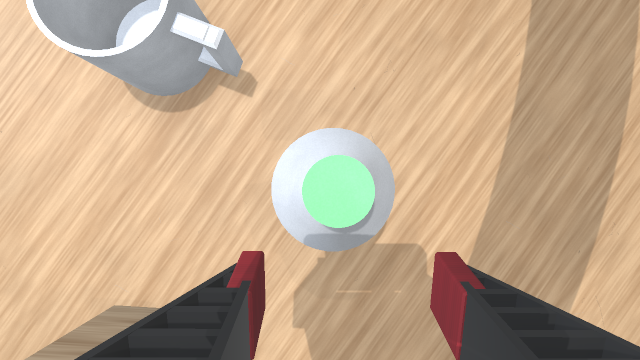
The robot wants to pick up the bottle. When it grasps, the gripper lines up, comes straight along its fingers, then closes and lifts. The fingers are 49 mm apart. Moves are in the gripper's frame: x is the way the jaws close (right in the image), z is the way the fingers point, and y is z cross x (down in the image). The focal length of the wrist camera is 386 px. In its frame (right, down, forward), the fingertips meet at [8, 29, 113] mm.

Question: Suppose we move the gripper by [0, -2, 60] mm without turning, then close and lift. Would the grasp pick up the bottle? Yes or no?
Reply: Yes
